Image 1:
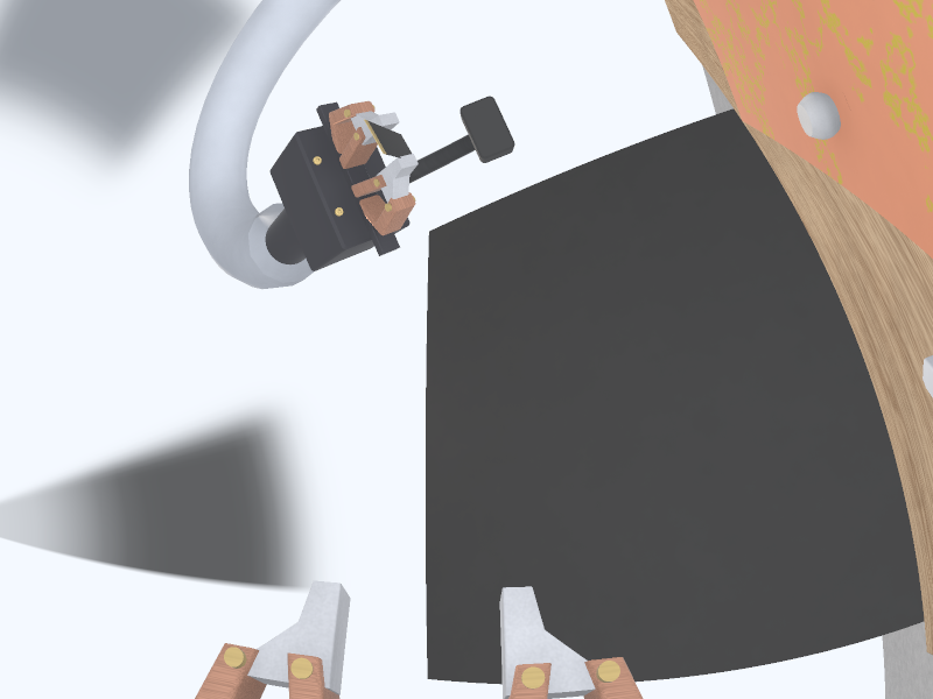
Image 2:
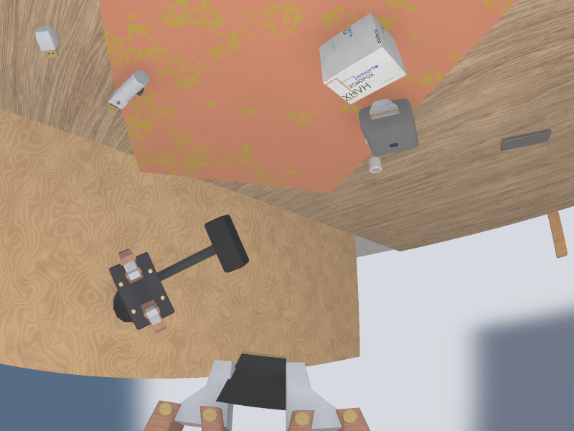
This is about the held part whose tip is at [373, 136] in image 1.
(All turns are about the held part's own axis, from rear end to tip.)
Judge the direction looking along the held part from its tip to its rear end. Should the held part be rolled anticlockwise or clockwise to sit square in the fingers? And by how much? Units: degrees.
clockwise, 6 degrees
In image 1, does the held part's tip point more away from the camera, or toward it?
toward
